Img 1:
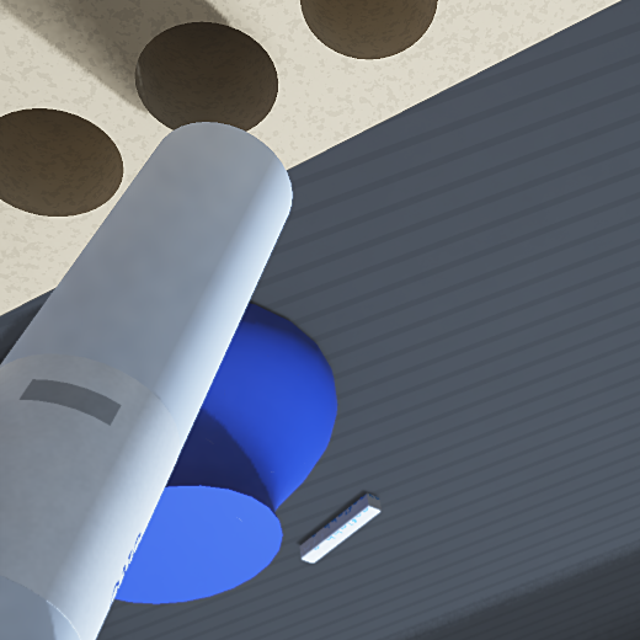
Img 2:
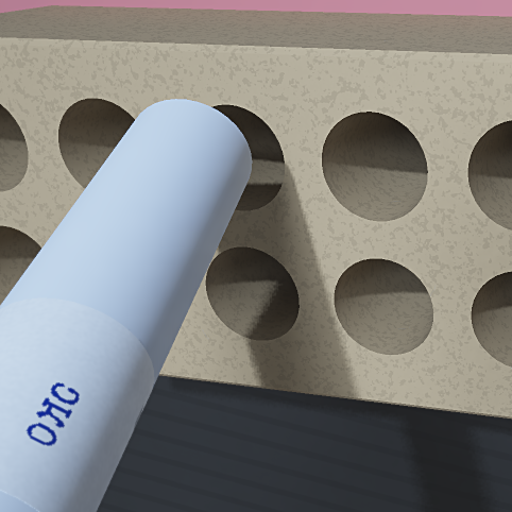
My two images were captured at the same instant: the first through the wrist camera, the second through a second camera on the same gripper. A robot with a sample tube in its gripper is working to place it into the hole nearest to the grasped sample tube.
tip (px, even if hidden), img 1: (224, 181)
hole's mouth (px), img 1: (208, 83)
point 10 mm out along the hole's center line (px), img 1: (211, 115)
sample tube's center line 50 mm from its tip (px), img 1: (115, 369)
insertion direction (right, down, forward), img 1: [-0.29, -0.70, 0.65]
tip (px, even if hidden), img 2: (193, 151)
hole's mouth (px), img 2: (234, 159)
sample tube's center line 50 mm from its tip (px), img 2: (98, 312)
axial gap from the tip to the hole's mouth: 19.4 mm
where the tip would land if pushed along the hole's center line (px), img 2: (242, 129)
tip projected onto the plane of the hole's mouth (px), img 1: (218, 117)
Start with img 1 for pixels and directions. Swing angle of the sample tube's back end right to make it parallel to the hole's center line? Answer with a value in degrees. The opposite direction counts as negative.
18
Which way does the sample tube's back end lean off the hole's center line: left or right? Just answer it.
left
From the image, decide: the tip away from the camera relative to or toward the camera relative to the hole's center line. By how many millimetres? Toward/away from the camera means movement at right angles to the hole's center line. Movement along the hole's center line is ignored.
away, 7.2 mm
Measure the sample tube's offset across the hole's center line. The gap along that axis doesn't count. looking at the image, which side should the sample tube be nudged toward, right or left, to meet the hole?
left
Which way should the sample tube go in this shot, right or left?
It should go left.
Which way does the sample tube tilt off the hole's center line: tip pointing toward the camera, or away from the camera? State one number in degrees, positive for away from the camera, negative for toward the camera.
6
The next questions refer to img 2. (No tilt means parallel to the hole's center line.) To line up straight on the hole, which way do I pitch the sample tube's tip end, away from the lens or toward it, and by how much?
Toward the lens, 5°
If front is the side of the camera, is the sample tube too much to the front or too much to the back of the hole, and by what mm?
Too much to the front, 5.4 mm.
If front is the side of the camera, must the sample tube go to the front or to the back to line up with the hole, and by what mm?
To the back, 5.4 mm.
